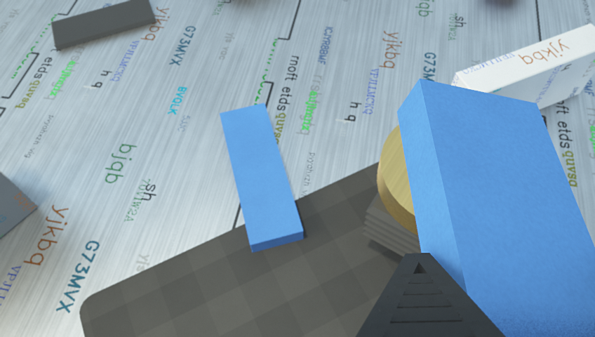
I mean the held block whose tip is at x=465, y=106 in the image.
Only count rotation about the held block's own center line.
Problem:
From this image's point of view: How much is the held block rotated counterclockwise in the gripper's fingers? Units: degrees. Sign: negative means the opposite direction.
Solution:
-18

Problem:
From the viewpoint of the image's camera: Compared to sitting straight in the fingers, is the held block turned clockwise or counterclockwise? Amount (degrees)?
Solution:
Clockwise, 18°

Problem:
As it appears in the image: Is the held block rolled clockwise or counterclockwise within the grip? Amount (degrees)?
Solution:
Clockwise, 18°

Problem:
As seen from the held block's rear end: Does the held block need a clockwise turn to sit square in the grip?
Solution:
No
